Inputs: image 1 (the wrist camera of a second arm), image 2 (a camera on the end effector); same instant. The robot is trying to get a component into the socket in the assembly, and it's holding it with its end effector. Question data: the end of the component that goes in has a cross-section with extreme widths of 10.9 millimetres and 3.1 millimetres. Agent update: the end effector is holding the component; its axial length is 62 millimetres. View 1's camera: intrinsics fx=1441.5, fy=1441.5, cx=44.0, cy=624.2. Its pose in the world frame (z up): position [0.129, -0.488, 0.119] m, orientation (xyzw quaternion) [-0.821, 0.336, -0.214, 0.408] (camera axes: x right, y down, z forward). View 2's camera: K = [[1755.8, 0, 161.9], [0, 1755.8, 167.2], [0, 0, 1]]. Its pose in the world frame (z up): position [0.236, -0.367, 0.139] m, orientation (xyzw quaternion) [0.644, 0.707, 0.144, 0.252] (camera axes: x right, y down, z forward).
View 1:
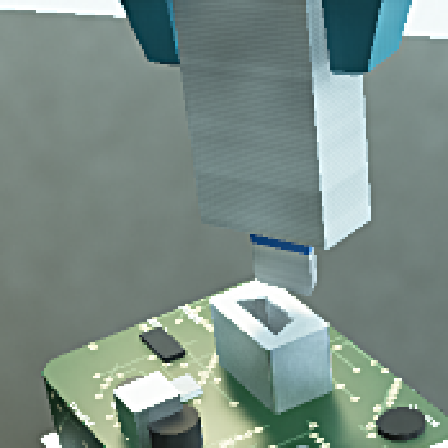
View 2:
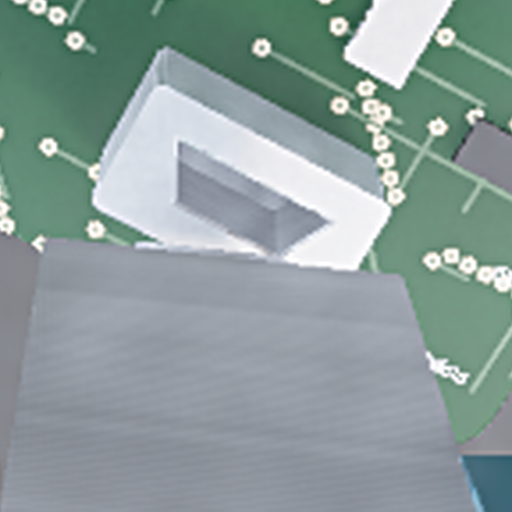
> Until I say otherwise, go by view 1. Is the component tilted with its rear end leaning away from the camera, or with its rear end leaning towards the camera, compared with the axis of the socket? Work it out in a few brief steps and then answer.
If it were straight, the component would be seen about 60° from end-on
It's seen about 64° from end-on
Its rear end leans 64 - 60 = 4° away from the camera, so its tip points towards the camera
Answer: away
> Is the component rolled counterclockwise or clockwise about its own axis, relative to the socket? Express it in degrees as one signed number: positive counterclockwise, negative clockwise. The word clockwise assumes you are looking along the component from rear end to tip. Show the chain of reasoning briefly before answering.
Across its tip, its midline runs from (266, 280) to (314, 291)
Matched to the socket, that would run from (275, 275) to (305, 296)
So it's rolled about 22° counterclockwise
Answer: +22
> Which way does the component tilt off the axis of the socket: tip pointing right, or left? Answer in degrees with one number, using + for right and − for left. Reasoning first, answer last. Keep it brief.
Tip at (290, 285)
30 mm back along its center line: (270, 87)
If it were straight, that would be at (271, 92)
The difference has a component of 0.2 px right
At about 7.4 px/mm, that's 0.2 / 7.4 = 0.0 mm
Its rear end leans asin(0.0 / 30) = 0° that way
Answer: 0
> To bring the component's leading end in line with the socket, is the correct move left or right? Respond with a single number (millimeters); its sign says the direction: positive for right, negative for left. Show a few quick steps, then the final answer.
Tip at (290, 285), socket at (266, 312)
Gap along the axis ≈ 2.9 mm
Pushed straight in, it lands at (291, 302)
Its miss has a component of 25.8 px right
Scale that way ≈ 6.69 px/mm
Offset = 25.8 / 6.69 = 3.9 mm
Answer: -3.9
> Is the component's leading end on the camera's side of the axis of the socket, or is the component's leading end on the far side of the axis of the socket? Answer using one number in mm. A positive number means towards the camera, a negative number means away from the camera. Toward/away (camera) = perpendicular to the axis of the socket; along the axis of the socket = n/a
-1.6
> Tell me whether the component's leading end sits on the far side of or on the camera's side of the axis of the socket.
far side
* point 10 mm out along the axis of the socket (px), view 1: (260, 252)
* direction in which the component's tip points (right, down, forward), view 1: [0.19, 0.77, 0.61]
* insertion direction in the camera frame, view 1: [0.20, 0.73, 0.65]
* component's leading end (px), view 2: (209, 266)
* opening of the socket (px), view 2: (241, 205)
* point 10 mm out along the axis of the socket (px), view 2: (242, 253)
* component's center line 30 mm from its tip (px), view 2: (224, 481)
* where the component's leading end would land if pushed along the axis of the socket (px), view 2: (209, 251)
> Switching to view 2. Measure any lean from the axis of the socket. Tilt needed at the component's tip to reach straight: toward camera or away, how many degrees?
Away, 3°
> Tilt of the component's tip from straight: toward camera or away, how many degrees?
Toward, 3°
